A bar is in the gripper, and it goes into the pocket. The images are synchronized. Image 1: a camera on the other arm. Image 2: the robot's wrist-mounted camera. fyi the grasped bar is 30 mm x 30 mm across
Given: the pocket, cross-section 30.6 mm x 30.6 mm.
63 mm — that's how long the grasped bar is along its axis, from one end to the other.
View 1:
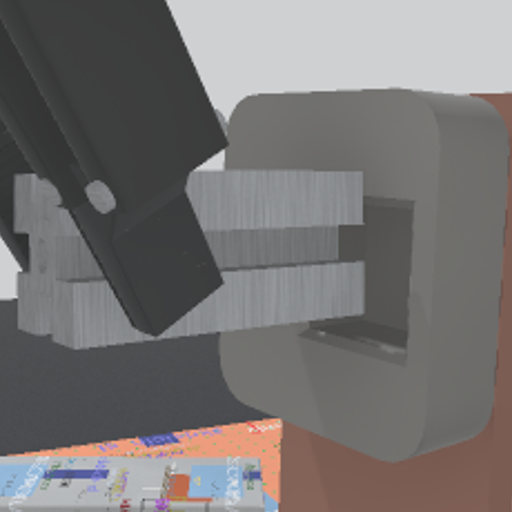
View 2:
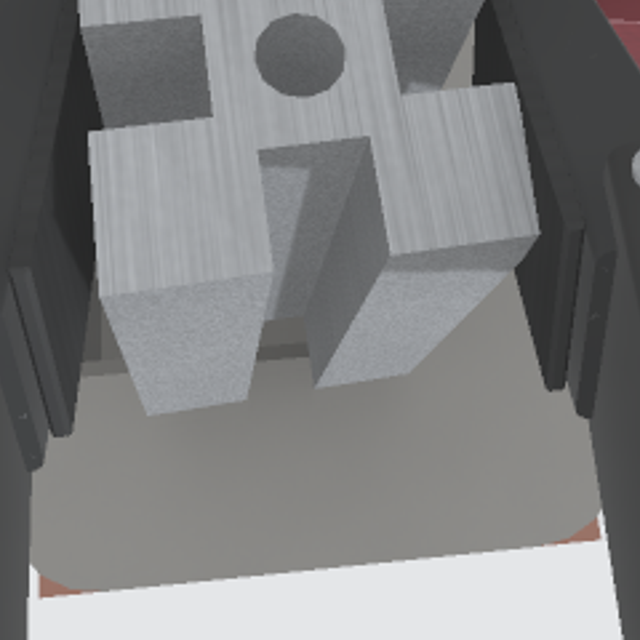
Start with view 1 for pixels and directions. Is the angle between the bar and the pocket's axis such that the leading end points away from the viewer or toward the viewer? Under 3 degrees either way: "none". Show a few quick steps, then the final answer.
If it were straight, the bar would be seen about 48° from end-on
It's seen about 53° from end-on
Its rear end leans 53 - 48 = 5° away from the viewer, so its leading end points toward the viewer
=> Toward
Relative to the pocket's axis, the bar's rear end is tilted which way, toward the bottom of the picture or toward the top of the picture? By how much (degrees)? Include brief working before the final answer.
Leading end at [320, 240]
50 mm back along its center line: [110, 252]
If it were straight, that would be at [121, 252]
The difference has a component of 2.0 px toward the top of the picture
At about 5.33 px/mm, that's 2.0 / 5.33 = 0.4 mm
Its rear end leans asin(0.4 / 50) = 0° that way
=> 0 degrees
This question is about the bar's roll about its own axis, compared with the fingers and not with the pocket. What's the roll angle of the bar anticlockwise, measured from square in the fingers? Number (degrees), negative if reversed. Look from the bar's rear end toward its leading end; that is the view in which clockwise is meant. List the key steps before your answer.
Across its leading end, its midline runs from [319, 173] to [321, 307]
Square in the fingers, that would run from [322, 173] to [317, 306]
So it's rolled about 4° anticlockwise
=> 4
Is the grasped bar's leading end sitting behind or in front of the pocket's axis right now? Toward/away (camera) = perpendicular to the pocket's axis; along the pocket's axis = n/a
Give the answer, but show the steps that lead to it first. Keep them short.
View 1: leading end at [320, 240], pocket at [351, 273]
View 2: leading end at [263, 264], pocket at [198, 221]
Let g be the gap along the axis, d the offset away from view 1's camera, and s the offset downward in view 1
s ≈ -7.8 mm
In view 1 it looks 6.2 mm out along the axis: 0.71 g + 0.7 d + 0.02 s = 6.2
In view 2 it looks 5.2 mm across the axis (right is positive): 0.99 d + 0.15 s = 5.2
Solving: g = 2.6 mm, d = 6.4 mm
=> Behind
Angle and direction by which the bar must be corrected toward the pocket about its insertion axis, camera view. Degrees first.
4° clockwise
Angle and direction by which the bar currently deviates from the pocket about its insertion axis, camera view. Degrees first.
4° counterclockwise
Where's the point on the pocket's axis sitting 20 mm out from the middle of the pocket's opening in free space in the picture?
[281, 280]
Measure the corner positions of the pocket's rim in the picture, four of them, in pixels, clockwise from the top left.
[307, 199], [407, 209], [399, 355], [302, 328]
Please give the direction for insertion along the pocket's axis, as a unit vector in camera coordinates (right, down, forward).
[0.76, -0.05, 0.65]
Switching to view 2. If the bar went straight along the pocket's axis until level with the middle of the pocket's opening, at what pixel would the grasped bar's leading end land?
[264, 269]
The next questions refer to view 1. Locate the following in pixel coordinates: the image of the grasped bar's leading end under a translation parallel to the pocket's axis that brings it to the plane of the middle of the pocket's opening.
[328, 240]
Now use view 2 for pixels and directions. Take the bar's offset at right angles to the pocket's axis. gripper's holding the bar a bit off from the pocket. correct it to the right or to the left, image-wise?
to the left
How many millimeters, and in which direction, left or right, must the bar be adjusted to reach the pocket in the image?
8.3 mm, left
